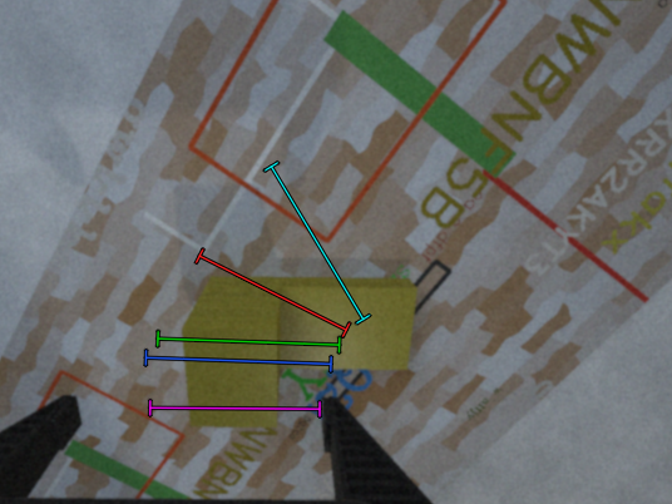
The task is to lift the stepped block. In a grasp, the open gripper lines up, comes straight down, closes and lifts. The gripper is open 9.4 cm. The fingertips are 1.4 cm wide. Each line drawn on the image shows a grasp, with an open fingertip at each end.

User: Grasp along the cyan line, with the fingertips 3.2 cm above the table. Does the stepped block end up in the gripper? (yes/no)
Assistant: no
